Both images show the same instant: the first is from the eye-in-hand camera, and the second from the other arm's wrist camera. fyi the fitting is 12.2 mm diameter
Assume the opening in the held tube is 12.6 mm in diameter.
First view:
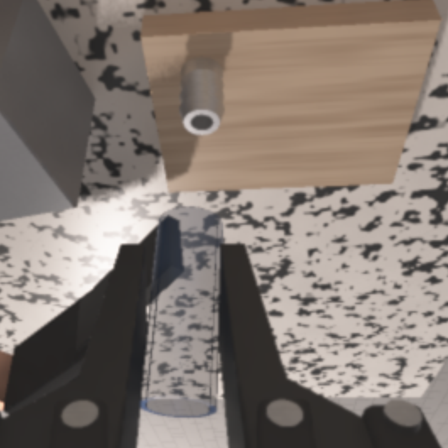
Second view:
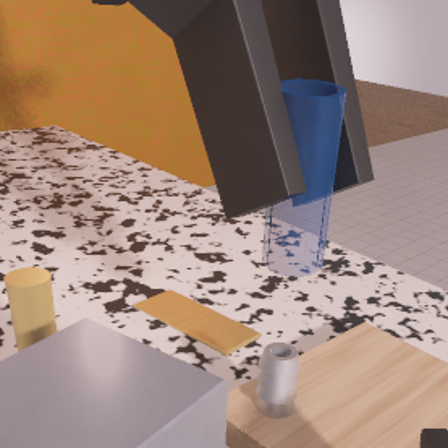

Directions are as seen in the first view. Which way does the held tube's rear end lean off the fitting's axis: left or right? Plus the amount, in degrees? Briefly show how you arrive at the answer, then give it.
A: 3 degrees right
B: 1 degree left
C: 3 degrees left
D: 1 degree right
Leading end at (191, 223)
30 mm back along its center line: (181, 349)
If it were straight, that would be at (189, 346)
The difference has a component of 7.7 px left
At about 4.93 px/mm, that's 7.7 / 4.93 = 1.6 mm
Its rear end leans asin(1.6 / 30) = 3° that way, so its leading end points right
Answer: C
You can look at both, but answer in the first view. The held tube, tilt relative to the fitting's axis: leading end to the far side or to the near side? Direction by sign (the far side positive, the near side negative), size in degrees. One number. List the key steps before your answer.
If it were straight, the held tube would be seen about 56° from end-on
It's seen about 59° from end-on
Its rear end leans 59 - 56 = 3° to the far side, so its leading end points to the near side
Answer: -3
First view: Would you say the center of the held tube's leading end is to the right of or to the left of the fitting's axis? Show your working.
Leading end at (191, 223), fitting at (201, 122)
Gap along the axis ≈ 29.3 mm
Pushed straight on, it lands at (192, 131)
Its miss has a component of 9.7 px left
Scale that way ≈ 3.77 px/mm
Offset = 9.7 / 3.77 = 2.6 mm
Answer: Left
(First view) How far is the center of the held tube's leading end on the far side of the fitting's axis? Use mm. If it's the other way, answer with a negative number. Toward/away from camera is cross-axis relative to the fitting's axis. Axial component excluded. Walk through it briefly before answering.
The first view: leading end at (191, 223), fitting at (201, 122)
The second view: leading end at (292, 262), fitting at (280, 351)
Let g be the gap along the axis, d the offset away from the first view's camera, and s the offset to the right in the first view
s ≈ -2.6 mm
In the first view it looks 23.6 mm out along the axis: 0.72 g + 0.69 d + 0.01 s = 23.6
In the second view it looks 22.4 mm out along the axis: 0.85 g - 0.38 d + 0.38 s = 22.4
Solving: g = 29.2 mm, d = 3.8 mm
Answer: 3.8
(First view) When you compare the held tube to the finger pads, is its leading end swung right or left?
Right
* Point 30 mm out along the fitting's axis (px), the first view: (202, 216)
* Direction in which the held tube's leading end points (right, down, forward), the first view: [0.07, -0.79, 0.60]
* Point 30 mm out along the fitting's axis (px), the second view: (290, 252)
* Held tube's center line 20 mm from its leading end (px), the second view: (300, 185)
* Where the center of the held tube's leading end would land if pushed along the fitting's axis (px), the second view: (282, 359)
